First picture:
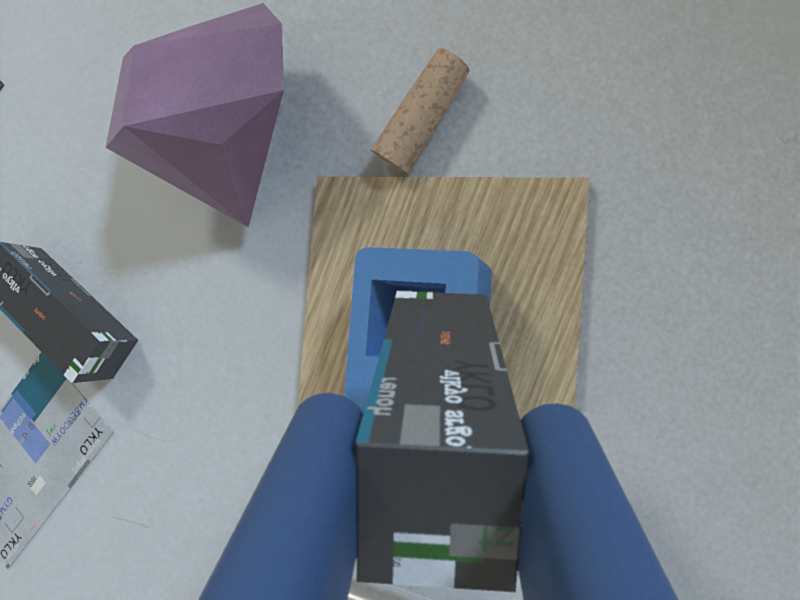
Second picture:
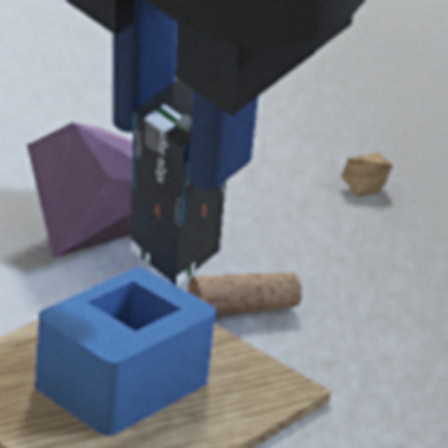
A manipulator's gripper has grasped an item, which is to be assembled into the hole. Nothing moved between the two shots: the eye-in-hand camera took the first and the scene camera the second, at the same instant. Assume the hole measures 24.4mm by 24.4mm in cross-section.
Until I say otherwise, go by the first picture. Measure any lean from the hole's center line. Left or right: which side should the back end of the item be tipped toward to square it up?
Left
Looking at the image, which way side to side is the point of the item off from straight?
Left
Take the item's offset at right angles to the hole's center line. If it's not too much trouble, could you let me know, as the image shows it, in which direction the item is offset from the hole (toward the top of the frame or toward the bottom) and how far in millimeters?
Toward the bottom of the frame, 4.1 mm
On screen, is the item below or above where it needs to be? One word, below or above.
below
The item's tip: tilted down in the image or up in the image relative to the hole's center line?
up
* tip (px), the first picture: (439, 334)
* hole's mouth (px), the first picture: (405, 320)
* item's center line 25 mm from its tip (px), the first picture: (439, 375)
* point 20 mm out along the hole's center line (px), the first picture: (385, 319)
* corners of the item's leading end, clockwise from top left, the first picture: (397, 290), (486, 293), (481, 376), (395, 372)
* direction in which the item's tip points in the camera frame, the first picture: [0.07, -0.28, 0.96]
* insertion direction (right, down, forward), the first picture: [0.28, 0.06, 0.96]
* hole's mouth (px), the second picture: (134, 305)
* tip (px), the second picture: (175, 250)
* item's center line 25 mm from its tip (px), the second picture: (177, 205)
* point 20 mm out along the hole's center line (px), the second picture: (138, 258)
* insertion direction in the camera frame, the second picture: [-0.02, 0.92, 0.39]
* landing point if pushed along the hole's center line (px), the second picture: (167, 330)
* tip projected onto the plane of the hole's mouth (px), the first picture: (463, 333)
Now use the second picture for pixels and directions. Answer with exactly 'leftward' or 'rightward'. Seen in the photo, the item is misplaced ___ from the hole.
rightward
